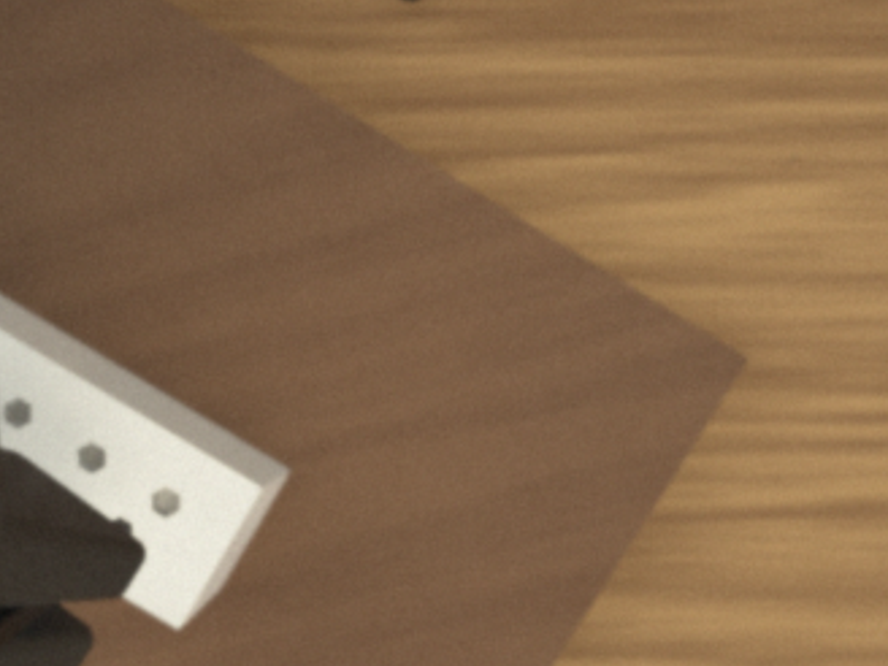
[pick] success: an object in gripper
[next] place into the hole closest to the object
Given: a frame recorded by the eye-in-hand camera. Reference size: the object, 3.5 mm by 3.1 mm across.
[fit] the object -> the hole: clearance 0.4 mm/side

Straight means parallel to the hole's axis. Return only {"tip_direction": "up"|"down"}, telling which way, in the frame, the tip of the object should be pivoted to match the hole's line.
{"tip_direction": "down"}
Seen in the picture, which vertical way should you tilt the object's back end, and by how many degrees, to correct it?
Up, 2°
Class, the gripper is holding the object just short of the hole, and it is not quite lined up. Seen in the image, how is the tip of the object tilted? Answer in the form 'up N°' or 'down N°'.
up 2°
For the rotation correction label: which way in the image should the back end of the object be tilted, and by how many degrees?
Left, 2°
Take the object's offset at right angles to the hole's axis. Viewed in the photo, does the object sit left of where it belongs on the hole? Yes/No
No
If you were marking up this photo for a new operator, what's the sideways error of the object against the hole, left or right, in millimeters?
Right, 0.9 mm
